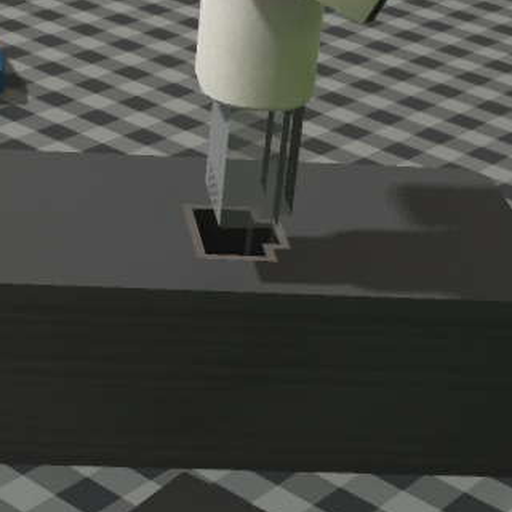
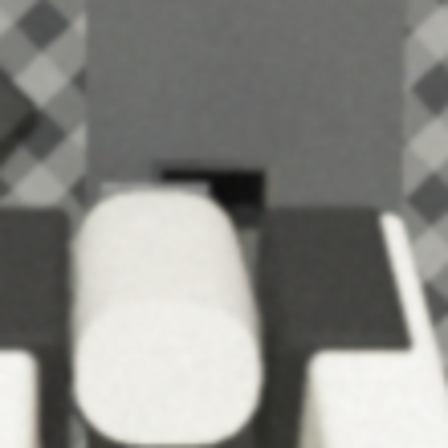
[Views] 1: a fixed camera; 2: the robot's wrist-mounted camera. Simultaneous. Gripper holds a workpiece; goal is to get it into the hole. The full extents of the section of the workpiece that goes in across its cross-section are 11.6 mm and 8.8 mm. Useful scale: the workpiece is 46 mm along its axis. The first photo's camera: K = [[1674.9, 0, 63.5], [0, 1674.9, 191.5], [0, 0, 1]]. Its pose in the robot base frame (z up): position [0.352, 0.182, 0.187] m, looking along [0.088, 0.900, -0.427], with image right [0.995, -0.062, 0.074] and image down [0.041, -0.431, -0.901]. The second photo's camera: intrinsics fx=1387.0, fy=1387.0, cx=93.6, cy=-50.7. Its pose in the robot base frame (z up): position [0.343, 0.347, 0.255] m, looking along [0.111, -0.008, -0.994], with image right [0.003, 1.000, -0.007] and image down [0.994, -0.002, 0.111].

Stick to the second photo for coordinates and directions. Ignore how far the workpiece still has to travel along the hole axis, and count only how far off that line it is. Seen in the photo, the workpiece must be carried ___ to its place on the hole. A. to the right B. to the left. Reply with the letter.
A
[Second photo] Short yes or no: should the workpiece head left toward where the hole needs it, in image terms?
No
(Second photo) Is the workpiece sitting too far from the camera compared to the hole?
No
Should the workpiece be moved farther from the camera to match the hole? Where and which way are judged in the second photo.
Yes
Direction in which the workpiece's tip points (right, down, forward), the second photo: [0.02, -0.08, 1.00]
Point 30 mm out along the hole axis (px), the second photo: (238, 291)
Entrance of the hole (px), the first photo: (228, 232)
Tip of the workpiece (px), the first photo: (240, 205)
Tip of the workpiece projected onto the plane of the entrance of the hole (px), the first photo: (233, 260)
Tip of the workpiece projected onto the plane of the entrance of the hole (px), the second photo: (151, 194)
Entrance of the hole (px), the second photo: (213, 199)
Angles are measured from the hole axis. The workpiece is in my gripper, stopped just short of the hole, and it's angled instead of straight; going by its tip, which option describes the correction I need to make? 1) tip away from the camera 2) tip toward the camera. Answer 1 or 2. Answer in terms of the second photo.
2
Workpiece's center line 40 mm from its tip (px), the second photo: (164, 345)
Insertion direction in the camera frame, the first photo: [-0.07, 0.90, 0.43]
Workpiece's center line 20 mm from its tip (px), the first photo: (257, 42)
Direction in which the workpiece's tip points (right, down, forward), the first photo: [-0.05, 0.90, 0.44]
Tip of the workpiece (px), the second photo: (153, 213)
